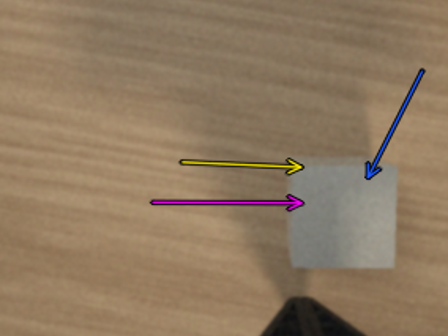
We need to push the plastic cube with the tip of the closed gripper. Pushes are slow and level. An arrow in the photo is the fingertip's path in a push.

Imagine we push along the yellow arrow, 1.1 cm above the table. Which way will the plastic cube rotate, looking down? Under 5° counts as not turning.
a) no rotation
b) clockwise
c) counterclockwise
b
